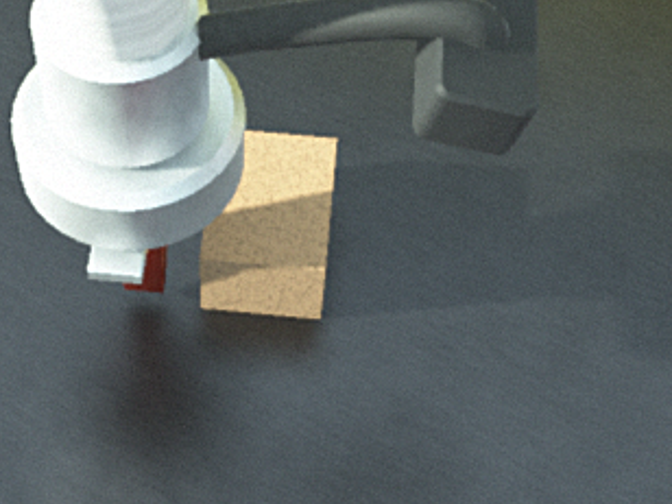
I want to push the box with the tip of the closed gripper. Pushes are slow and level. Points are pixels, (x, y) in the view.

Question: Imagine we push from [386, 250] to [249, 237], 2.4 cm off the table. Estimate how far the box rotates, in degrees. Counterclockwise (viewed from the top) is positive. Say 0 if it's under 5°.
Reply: -31
